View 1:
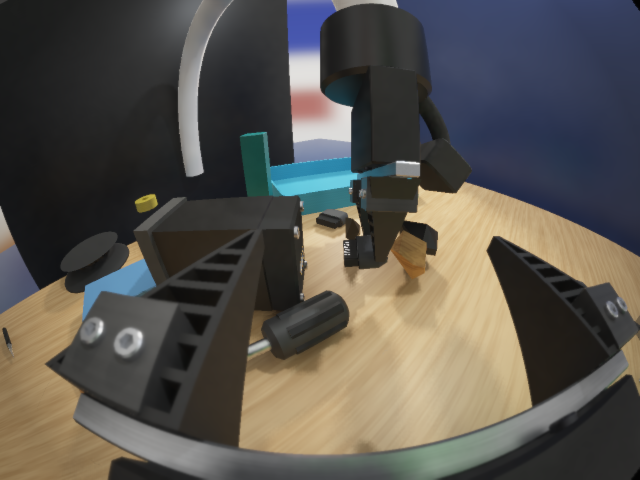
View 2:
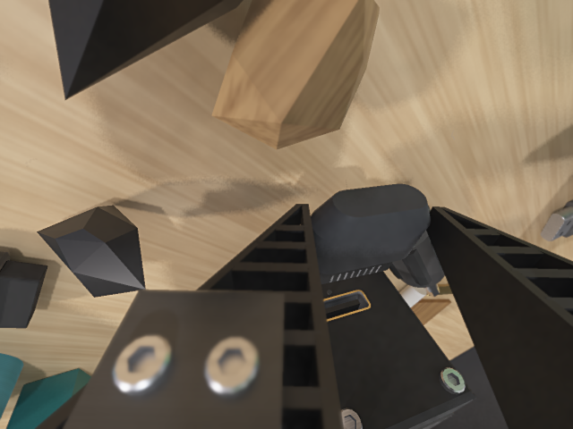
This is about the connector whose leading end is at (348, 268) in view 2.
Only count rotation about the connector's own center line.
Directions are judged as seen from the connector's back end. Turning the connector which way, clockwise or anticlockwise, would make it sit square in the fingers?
clockwise
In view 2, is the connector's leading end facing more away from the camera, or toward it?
away
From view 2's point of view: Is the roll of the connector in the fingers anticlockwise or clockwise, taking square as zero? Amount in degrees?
17° anticlockwise
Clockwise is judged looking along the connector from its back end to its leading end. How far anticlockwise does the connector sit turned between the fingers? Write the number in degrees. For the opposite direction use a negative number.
17
